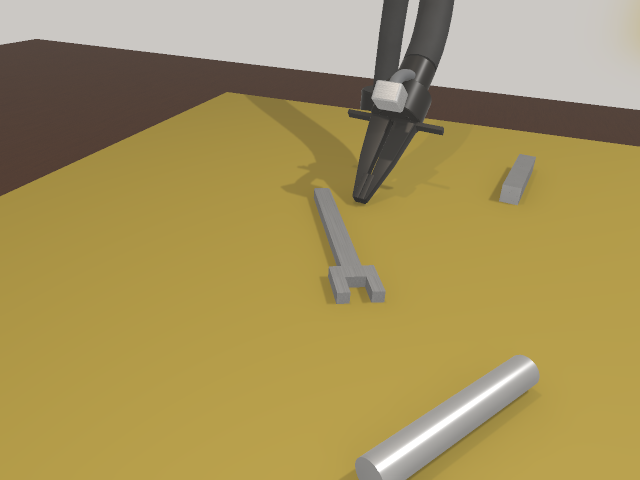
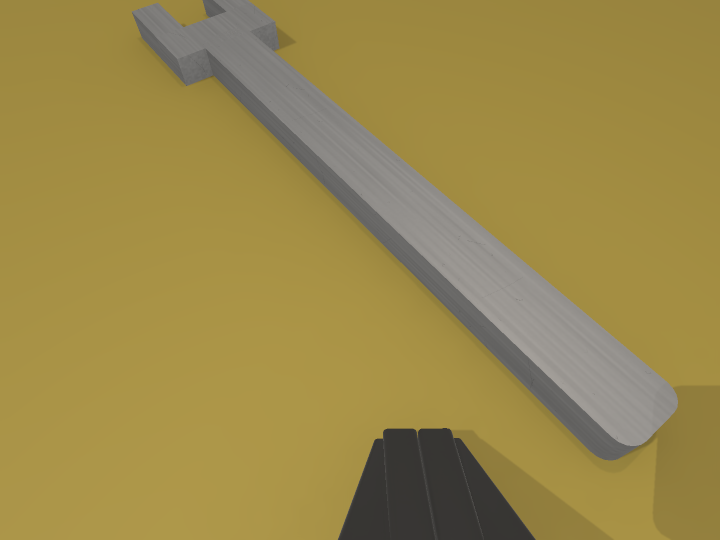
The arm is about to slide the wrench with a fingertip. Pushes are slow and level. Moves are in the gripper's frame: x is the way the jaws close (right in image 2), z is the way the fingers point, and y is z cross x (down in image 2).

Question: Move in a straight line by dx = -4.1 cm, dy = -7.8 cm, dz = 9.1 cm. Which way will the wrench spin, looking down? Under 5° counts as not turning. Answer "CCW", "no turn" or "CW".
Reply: no turn
